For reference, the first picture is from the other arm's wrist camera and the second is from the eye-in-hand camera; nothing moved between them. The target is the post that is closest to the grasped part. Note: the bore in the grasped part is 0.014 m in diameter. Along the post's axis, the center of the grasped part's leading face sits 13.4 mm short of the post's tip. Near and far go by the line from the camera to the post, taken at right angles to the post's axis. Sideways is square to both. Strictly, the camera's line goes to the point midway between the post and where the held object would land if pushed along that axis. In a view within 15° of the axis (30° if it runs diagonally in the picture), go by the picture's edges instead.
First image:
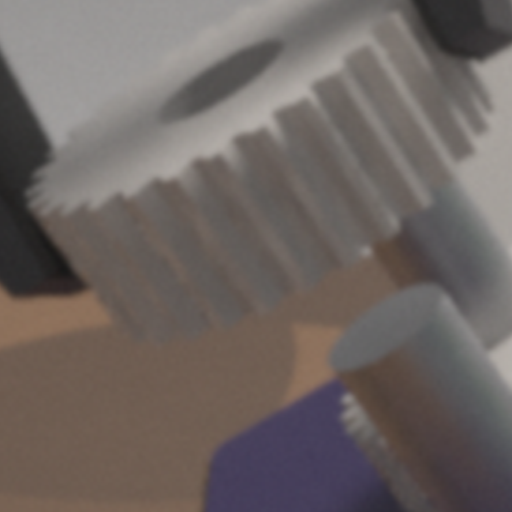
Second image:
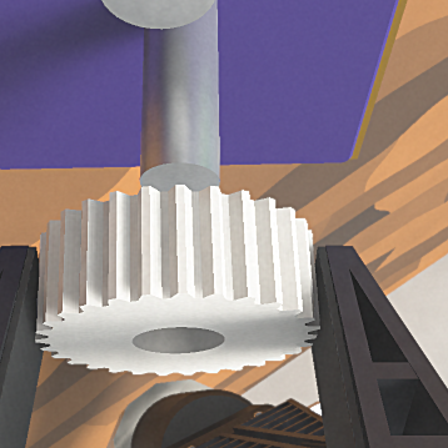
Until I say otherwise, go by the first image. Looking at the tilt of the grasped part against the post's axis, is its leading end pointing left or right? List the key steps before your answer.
Leading end at x=307, y=209
10 mm back along its center line: x=250, y=126
If it were straight, that would be at x=248, y=127
The difference has a component of 2.9 px right
At about 10.49 px/mm, that's 2.9 / 10.49 = 0.3 mm
Its back end leans asin(0.3 / 10) = 2° that way, so its leading end points left
Answer: Left
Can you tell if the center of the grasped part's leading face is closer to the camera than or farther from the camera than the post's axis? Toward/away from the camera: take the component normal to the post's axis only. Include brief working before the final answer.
The first image: leading end at x=307, y=209, post at x=385, y=326
The second image: leading end at x=176, y=247, post at x=179, y=182
Let g be the gap along the axis, d the offset away from the first image's camera, and s the offset to the right in the first image
s ≈ 0.5 mm
In the first image it looks 13.7 mm out along the axis: 0.94 g + 0.35 d = 13.7
In the second image it looks 10.2 mm out along the axis: 0.88 g - 0.45 d - 0.13 s = 10.2
Solving: g = 13.3 mm, d = 3.3 mm
Answer: Farther
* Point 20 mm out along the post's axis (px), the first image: x=270, y=166
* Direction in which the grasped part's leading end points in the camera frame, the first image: [0.44, 0.78, 0.45]
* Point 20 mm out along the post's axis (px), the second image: x=179, y=294
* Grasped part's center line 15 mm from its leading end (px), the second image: x=178, y=339
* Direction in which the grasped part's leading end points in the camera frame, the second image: [-0.03, -0.93, 0.36]
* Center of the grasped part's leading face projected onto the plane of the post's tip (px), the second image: x=176, y=172
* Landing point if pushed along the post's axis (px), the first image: x=382, y=314
